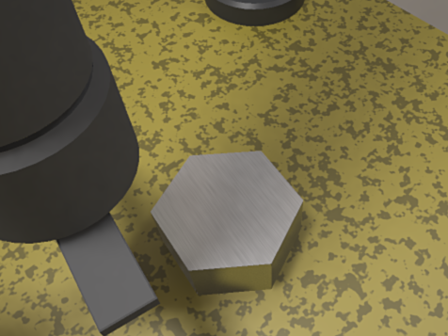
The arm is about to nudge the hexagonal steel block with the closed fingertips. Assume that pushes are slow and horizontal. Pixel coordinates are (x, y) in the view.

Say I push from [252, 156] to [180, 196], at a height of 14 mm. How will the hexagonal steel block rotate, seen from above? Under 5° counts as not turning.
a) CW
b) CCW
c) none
b
